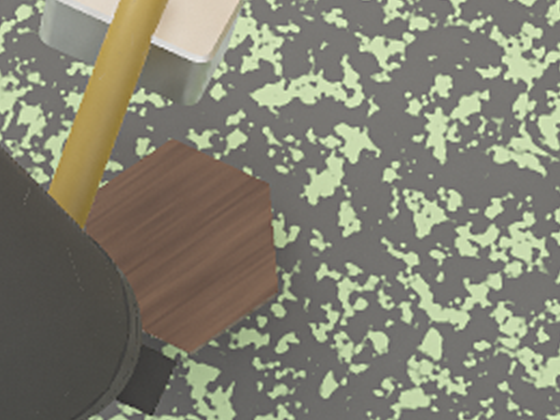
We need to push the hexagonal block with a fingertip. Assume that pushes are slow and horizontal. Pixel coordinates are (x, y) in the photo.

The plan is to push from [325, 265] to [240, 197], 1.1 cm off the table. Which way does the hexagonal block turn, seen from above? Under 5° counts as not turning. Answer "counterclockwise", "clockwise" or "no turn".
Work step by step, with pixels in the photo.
In the photo, it goes mostly left.
The center of mass is at [182, 249].
The push's line passes above the center of mass.
Pushing left, above the center of mass, turns it counterclockwise.
Answer: counterclockwise
